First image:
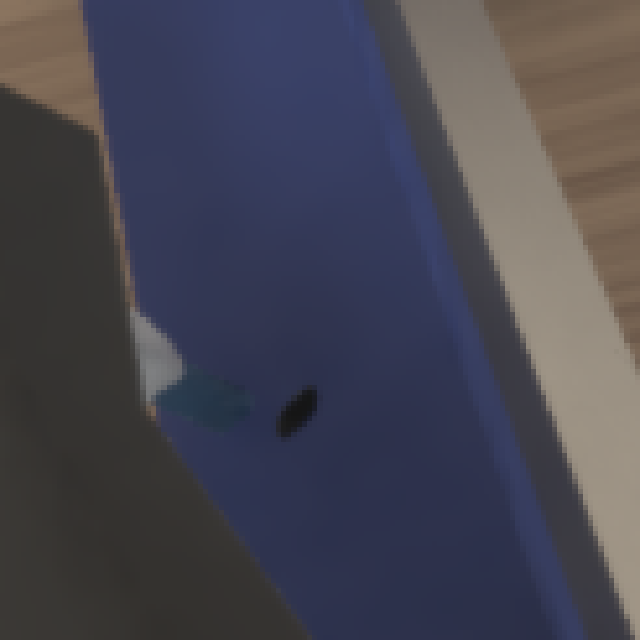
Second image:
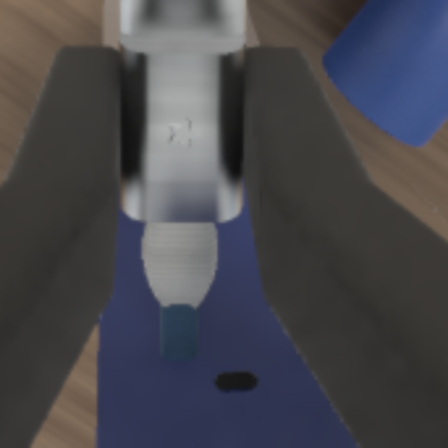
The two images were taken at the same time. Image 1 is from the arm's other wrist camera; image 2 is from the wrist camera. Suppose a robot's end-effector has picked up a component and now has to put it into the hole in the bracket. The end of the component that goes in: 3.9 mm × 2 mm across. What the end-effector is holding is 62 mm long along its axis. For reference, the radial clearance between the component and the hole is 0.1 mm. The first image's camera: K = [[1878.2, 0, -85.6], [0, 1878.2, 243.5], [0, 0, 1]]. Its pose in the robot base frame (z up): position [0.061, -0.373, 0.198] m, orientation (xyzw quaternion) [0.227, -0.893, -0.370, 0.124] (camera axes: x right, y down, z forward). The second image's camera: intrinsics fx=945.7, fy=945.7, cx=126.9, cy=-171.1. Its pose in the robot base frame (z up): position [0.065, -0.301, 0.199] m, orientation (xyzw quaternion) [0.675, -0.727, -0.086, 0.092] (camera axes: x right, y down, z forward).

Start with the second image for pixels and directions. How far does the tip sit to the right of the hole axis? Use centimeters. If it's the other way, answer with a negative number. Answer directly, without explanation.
-0.54

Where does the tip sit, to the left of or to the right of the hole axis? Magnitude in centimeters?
0.54 cm left

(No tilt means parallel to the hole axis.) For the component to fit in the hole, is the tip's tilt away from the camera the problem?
No

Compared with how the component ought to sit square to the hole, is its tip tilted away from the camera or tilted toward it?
Toward it

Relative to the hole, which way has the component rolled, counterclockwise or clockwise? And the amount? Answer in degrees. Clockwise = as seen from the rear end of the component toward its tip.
2° clockwise

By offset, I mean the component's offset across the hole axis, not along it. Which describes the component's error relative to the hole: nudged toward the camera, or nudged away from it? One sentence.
It's nudged away from the camera.

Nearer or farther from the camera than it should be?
farther

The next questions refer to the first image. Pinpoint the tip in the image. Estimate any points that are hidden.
(233, 412)

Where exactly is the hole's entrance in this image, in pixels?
(297, 412)

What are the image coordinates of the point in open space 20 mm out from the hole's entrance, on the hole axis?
(30, 318)

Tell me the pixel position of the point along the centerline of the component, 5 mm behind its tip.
(175, 386)

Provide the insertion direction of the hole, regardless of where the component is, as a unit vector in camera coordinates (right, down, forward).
[0.87, 0.31, 0.39]

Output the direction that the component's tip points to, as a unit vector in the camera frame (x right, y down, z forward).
[0.83, 0.38, 0.40]

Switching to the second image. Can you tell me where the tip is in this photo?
(179, 352)

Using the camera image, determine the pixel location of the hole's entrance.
(236, 381)

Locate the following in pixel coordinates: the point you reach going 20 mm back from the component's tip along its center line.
(180, 173)

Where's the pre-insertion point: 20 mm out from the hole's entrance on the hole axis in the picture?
(226, 201)

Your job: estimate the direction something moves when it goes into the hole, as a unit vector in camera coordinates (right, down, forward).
[0.07, 0.97, 0.25]

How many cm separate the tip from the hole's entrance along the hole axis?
0.03 cm

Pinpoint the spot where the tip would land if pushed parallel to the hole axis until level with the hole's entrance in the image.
(179, 355)

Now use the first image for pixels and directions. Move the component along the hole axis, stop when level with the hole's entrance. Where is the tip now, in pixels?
(237, 414)
